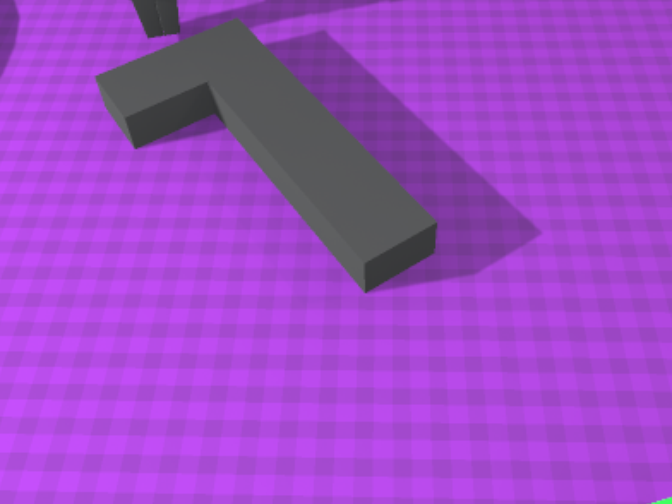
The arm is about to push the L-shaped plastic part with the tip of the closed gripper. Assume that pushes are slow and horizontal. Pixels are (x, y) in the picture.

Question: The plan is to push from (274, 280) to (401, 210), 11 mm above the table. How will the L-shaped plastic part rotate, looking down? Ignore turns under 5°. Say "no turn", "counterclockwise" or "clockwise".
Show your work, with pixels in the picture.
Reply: In the picture, it goes mostly right.
The center of mass is at (264, 129). Projected to the push's height, it's at (263, 123).
The push's line passes below the center of mass.
Pushing right, below the center of mass, turns it counterclockwise.
Answer: counterclockwise
